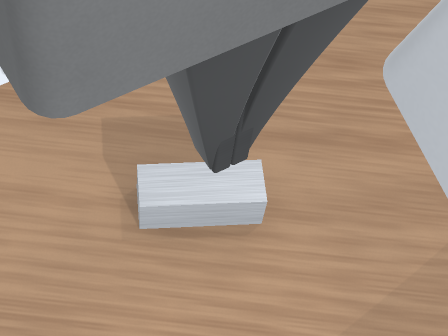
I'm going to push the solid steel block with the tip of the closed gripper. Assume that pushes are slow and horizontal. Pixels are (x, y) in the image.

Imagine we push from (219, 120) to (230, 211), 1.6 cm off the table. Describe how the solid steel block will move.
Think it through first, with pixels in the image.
In the image, it goes mostly down.
The center of mass is at (199, 194). Projected to the push's height, it's at (200, 188).
The push's line passes right of the center of mass.
Pushing down, right of the center of mass, turns it clockwise.
Answer: It slides, and turns clockwise by about 50° (seen from above).
